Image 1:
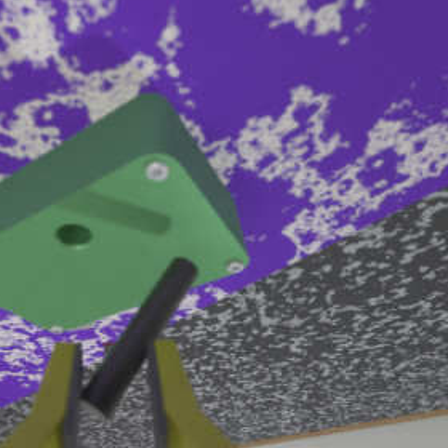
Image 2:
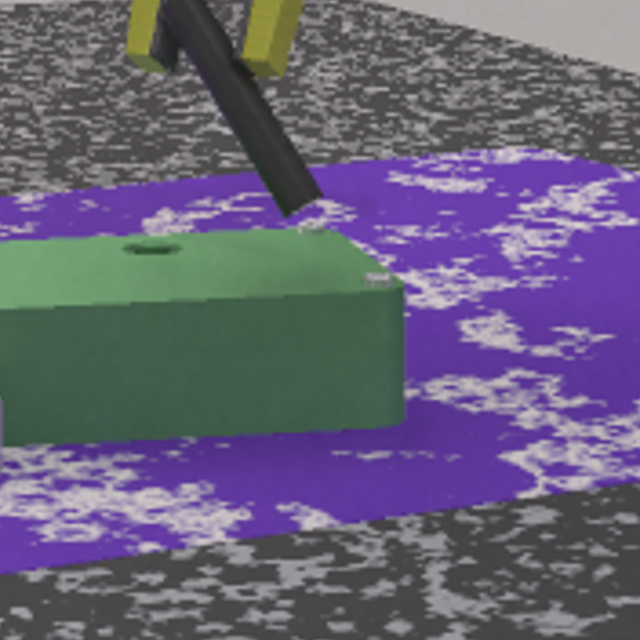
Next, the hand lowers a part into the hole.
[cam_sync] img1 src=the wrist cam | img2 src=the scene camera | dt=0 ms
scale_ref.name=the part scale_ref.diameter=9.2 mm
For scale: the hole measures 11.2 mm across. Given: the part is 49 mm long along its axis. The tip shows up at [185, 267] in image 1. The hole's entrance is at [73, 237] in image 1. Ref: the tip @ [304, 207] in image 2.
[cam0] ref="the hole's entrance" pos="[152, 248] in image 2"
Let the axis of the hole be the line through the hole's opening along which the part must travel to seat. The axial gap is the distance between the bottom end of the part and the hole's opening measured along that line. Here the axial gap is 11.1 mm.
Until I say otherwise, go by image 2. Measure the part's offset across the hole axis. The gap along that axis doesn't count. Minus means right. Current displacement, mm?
-30.6 mm
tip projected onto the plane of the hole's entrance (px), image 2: [304, 262]
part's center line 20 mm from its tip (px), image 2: [252, 121]
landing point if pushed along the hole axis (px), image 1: [181, 238]
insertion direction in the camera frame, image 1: [-0.03, -0.81, 0.59]
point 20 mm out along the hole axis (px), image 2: [151, 152]
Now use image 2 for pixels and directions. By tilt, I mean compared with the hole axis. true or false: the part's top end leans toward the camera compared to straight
false
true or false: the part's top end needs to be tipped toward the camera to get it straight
true
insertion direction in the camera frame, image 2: [0.03, 0.99, 0.16]
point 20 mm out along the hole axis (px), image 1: [70, 292]
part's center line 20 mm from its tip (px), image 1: [152, 318]
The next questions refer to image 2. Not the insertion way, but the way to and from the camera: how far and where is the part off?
14.4 mm too close to the camera
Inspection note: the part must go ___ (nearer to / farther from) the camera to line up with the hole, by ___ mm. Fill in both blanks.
Farther from, 14.4 mm
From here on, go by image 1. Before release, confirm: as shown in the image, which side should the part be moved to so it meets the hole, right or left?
Left
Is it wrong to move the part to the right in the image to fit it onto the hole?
Yes
